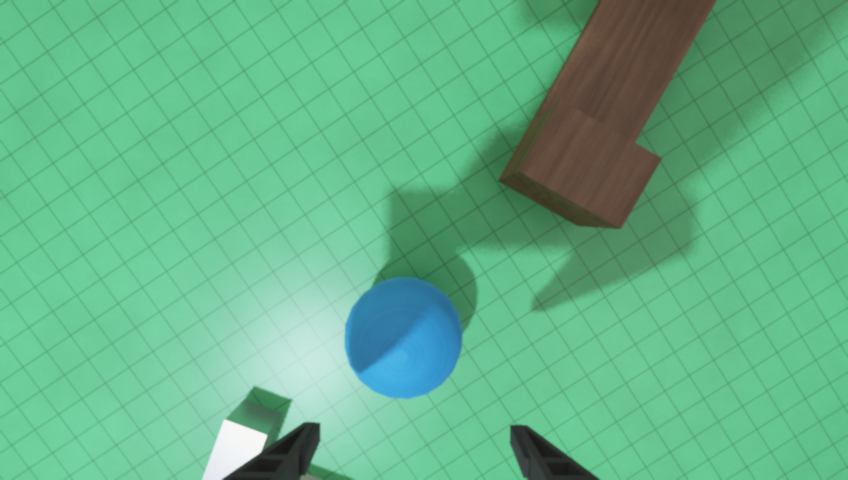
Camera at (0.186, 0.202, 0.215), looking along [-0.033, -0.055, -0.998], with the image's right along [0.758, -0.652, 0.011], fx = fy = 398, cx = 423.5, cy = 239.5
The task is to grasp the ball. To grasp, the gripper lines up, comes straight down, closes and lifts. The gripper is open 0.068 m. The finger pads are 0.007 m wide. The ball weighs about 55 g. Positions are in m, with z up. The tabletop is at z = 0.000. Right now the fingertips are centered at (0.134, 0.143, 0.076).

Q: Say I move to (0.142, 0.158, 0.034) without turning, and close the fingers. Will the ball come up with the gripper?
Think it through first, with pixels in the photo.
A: Open fingertips: (335, 346) and (482, 349)
Their height above the table: 0.034 m
Way in: clear.
The fingers overlap it by 0.022 m from their tips.
Width at the pads: 0.053 m
Once gripped, the pads press on it about 10° from head-on.
Weight: about 55 g
Center of mass: (403, 335), 0.004 m horizontally from the middle of where it's gripped
The pads can hold that.
Answer: Yes
